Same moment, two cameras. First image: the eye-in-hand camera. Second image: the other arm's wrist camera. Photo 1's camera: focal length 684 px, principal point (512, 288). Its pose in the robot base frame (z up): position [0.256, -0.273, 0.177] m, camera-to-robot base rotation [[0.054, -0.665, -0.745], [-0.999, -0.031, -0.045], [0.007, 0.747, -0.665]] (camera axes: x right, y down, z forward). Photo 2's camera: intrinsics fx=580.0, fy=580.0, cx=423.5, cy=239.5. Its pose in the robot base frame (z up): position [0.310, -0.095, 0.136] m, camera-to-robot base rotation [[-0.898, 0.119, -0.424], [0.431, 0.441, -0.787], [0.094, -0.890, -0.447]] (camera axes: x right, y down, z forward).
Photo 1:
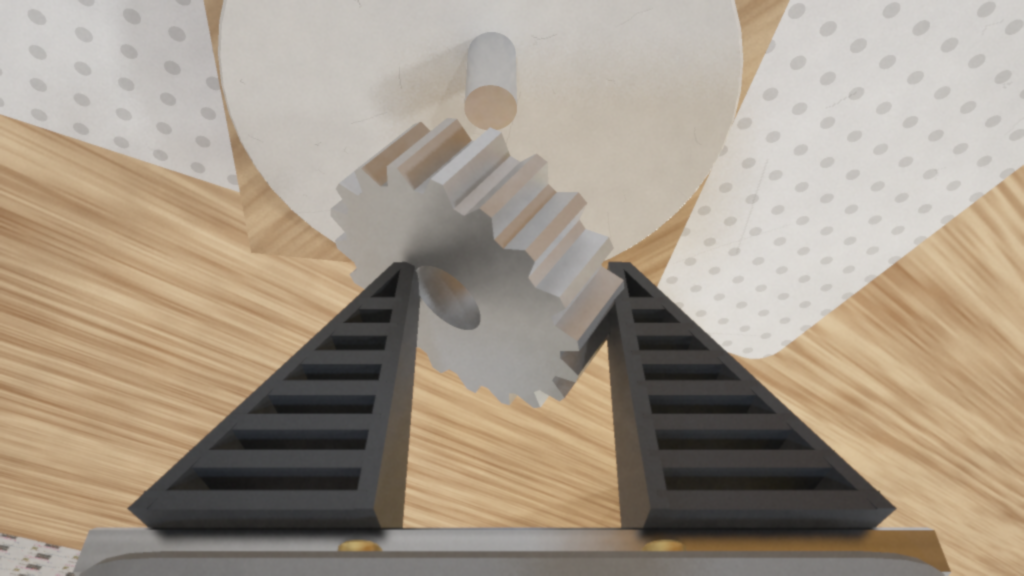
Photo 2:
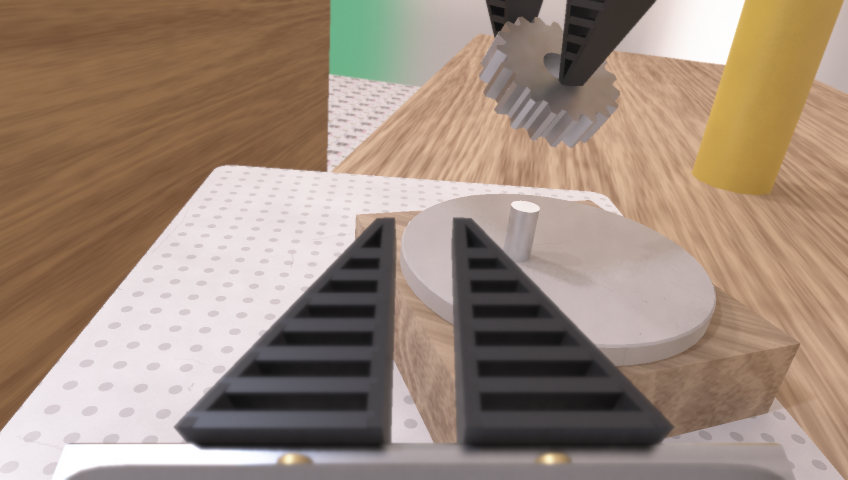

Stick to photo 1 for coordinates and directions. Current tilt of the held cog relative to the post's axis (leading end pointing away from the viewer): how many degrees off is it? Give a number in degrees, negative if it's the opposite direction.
-2.2
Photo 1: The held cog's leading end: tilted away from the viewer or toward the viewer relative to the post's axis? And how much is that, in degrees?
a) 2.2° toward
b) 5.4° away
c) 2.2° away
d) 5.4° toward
a
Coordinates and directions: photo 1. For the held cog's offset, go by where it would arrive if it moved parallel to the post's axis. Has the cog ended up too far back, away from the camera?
No
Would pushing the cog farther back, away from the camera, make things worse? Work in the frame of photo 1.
No
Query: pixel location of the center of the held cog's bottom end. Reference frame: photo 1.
(495, 247)
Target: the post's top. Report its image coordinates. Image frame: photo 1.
(490, 108)
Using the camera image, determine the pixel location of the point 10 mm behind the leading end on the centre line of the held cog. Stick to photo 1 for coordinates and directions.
(462, 282)
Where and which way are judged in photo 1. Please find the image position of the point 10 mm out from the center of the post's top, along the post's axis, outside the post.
(490, 134)
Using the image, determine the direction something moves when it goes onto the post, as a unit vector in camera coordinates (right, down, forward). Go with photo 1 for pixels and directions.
[-0.01, -0.75, 0.67]
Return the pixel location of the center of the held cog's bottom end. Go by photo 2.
(539, 94)
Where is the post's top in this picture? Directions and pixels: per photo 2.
(525, 206)
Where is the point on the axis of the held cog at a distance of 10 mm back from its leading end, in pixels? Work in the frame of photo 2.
(553, 75)
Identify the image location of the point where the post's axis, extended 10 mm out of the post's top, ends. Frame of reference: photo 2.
(529, 184)
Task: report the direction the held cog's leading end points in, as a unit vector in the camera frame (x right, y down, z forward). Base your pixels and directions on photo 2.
[-0.36, 0.49, 0.79]
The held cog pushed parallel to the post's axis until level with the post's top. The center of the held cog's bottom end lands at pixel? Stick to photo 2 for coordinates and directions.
(519, 205)
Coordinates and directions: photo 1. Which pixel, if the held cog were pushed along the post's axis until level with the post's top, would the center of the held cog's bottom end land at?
(497, 101)
